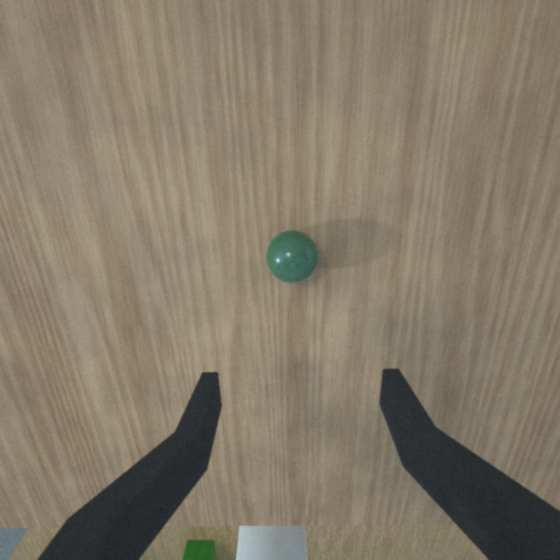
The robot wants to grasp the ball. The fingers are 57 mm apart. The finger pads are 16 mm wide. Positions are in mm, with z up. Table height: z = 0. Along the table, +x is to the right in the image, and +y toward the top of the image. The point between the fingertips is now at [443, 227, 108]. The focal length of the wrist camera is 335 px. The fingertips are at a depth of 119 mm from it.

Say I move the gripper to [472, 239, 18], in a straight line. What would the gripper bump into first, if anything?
The ball

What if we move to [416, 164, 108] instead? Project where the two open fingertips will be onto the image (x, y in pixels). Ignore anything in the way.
[166, 507] and [299, 505]

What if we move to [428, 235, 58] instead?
[204, 307] and [322, 305]

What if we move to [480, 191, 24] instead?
[305, 345] and [397, 343]

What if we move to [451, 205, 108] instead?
[242, 435] and [393, 433]

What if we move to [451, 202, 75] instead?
[251, 385] and [372, 383]

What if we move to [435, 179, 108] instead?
[206, 483] and [346, 481]

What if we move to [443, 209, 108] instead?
[223, 428] and [375, 426]

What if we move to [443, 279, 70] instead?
[227, 222] and [369, 218]
